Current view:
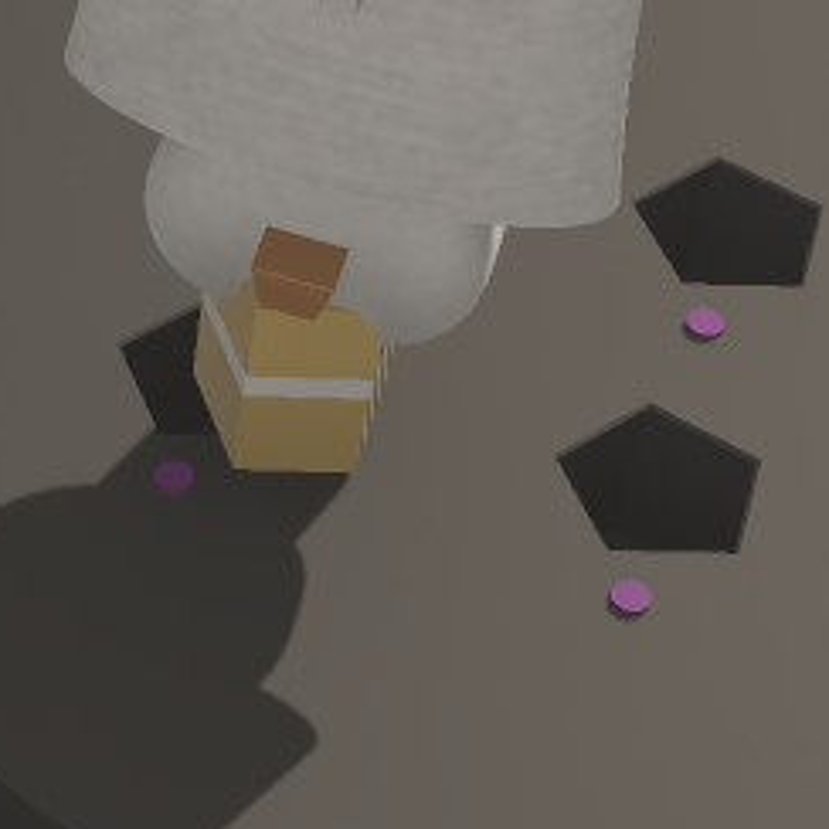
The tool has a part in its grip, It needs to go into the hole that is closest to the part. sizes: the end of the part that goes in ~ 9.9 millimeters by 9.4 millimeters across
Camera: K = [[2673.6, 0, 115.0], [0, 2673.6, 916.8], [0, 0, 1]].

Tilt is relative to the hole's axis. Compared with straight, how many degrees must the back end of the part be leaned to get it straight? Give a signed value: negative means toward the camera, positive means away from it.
+6.0°

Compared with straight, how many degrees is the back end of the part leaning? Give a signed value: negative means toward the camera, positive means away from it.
-6.0°

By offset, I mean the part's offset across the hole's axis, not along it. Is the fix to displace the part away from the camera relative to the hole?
Yes

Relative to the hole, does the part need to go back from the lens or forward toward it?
Back from the lens, 2.6 mm.

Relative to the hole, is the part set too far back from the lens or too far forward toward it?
Too far forward toward the lens, 2.6 mm.

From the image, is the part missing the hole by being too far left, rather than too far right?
No

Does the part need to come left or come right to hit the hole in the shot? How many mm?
Left, 3.8 mm

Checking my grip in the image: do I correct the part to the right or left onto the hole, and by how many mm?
Left, 3.8 mm
